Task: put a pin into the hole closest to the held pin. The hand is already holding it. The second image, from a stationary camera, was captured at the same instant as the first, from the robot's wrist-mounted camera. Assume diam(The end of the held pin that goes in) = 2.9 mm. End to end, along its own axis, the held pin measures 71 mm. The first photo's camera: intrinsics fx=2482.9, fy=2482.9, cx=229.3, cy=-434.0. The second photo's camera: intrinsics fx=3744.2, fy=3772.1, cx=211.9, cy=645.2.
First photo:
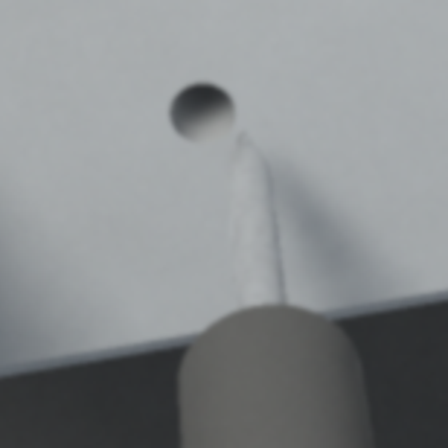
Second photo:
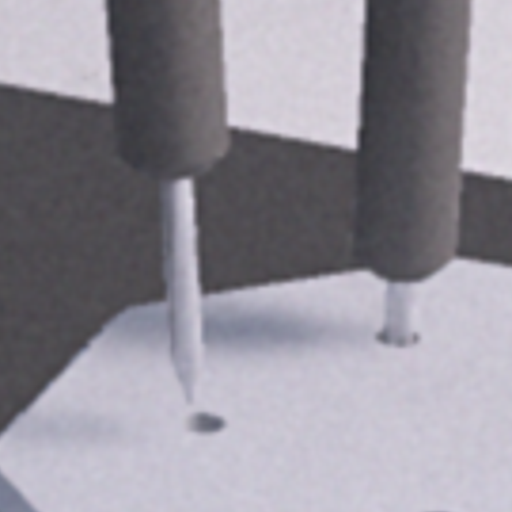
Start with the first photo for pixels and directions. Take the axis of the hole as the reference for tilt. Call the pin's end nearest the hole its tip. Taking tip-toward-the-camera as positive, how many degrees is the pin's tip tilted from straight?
4 degrees
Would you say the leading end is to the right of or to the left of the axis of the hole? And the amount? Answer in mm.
3 mm right
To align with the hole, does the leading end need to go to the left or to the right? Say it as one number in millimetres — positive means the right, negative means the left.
-3
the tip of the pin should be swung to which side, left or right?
right
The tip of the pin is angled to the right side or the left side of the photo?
It is angled to the left side.
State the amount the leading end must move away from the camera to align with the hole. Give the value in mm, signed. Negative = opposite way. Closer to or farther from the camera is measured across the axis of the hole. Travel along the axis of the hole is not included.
0
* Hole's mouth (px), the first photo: (202, 113)
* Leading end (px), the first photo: (243, 133)
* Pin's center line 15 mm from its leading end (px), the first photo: (258, 273)
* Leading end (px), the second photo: (190, 403)
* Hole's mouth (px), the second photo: (203, 423)
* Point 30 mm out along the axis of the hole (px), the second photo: (213, 114)
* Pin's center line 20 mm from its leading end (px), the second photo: (176, 199)
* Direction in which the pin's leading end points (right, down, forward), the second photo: [0.06, 0.87, 0.49]
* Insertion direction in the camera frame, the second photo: [-0.03, 0.88, 0.48]
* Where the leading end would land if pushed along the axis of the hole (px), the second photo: (189, 433)
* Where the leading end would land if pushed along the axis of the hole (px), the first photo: (243, 111)
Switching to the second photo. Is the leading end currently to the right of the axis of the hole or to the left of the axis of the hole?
Left
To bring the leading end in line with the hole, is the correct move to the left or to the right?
Right
